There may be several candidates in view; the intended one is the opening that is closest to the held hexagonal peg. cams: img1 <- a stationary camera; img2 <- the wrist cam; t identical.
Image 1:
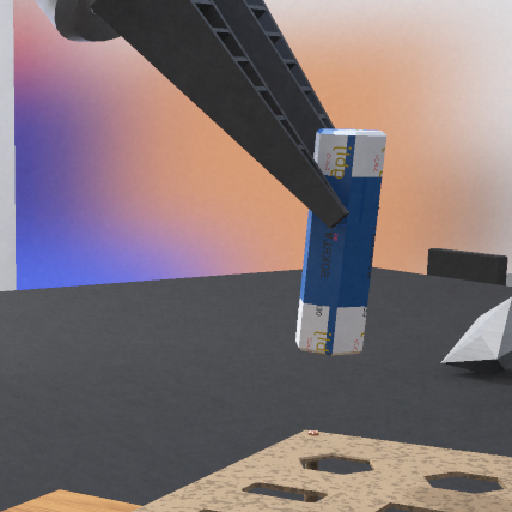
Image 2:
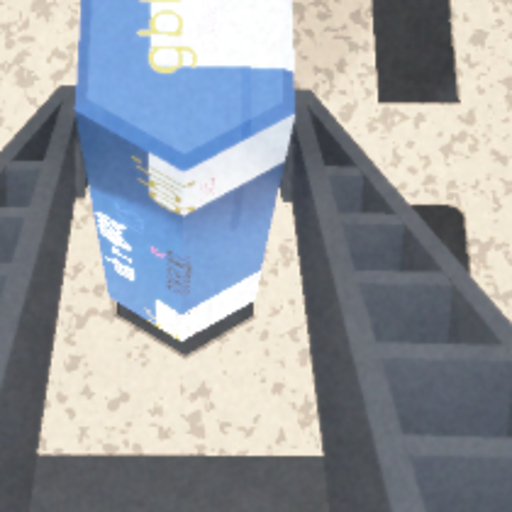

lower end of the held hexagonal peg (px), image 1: (327,348)
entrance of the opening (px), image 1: (337,463)
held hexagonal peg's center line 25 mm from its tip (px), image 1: (335,276)
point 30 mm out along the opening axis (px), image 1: (341,379)
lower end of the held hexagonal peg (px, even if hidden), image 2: (182,258)
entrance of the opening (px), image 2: (185,274)
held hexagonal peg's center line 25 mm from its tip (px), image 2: (183,205)
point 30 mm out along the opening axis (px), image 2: (186,235)
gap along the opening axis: 40 mm
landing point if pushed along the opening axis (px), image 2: (181,307)
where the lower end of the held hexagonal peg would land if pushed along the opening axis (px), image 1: (322,460)
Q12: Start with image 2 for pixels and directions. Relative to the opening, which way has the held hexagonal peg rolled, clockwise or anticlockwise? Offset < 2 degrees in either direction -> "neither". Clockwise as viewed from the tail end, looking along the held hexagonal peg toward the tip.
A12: neither
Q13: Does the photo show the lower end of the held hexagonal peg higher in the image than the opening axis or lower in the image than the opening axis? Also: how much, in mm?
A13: 6 mm lower
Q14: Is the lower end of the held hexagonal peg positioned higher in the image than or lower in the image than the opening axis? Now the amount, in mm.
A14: 6 mm lower
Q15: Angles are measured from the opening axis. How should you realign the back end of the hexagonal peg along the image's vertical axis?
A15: Tilt it down
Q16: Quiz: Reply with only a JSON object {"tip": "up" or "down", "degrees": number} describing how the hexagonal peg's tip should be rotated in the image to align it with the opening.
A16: {"tip": "up", "degrees": 4}
